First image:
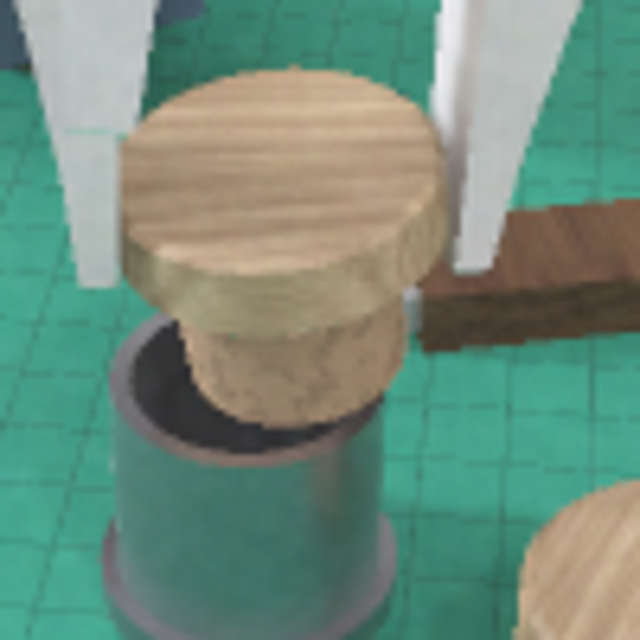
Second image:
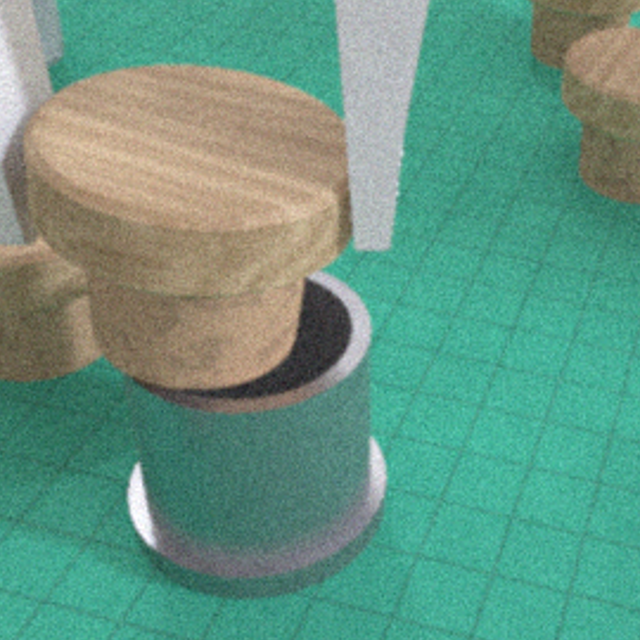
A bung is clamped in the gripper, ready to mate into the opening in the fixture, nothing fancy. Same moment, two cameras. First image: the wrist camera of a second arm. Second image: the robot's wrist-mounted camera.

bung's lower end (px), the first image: [298, 352]
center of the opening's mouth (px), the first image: [248, 375]
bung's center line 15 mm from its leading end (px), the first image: [284, 244]
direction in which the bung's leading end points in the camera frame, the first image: [0.09, 0.78, 0.62]
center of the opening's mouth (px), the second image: [247, 329]
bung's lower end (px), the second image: [196, 325]
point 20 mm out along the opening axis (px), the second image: [234, 189]
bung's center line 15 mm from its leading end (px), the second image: [199, 220]
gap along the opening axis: 1.5 mm
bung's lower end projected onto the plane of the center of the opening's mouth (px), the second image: [197, 334]
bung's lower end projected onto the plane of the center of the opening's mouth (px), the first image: [297, 363]

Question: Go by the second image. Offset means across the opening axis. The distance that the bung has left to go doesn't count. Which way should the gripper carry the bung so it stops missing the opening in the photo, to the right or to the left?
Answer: It should carry it to the right.

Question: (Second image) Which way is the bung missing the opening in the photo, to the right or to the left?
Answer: It's missing it to the left.

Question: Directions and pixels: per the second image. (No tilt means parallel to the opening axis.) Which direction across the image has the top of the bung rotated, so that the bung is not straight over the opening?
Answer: Right

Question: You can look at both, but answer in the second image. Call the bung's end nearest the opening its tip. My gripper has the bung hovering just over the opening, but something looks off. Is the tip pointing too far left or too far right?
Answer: Too far left.
